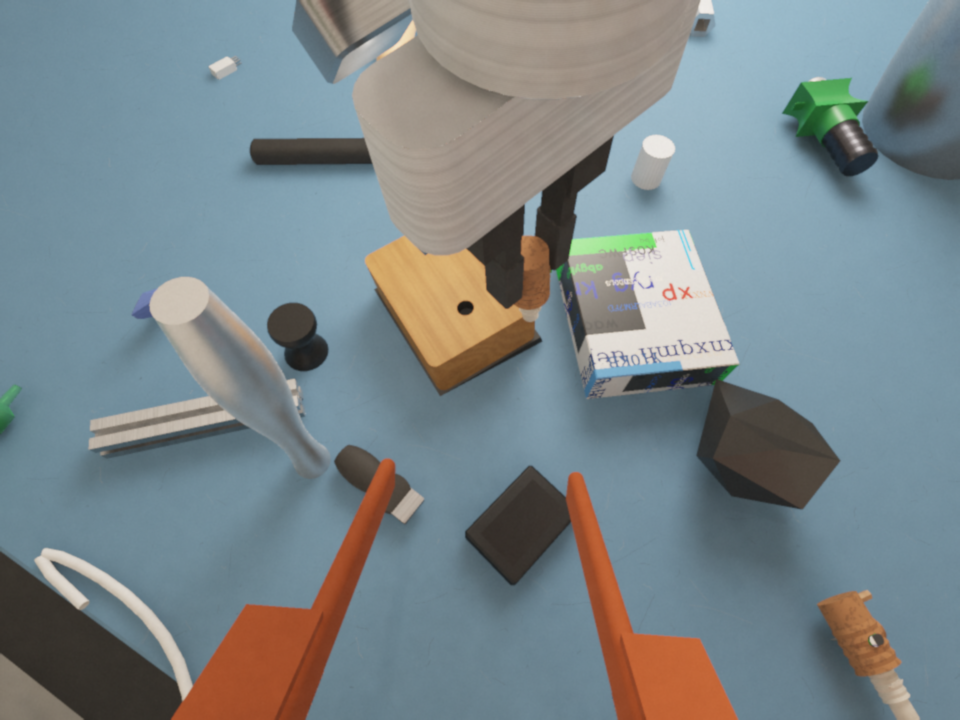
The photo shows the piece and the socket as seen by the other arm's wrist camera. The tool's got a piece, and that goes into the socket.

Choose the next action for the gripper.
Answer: Tilt the piece's tail end 2 deg to the right and 3 deg nearer to the camera, pivoting on its tip. Move the piece 31.0 mm to the left and 14.0 mm further from the camera. Then guide it straight in.
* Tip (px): [530, 315]
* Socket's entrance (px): [465, 307]
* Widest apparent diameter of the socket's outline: 17 px
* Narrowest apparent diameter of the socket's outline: 15 px
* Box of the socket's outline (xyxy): [456, 300, 473, 315]
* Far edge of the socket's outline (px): [464, 300]
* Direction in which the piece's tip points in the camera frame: [0.11, 0.44, 0.89]
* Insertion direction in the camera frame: [0.07, 0.40, 0.92]
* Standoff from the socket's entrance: 12.6 mm
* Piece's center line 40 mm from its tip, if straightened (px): [531, 268]
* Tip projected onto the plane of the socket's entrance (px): [529, 327]
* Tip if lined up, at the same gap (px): [463, 295]
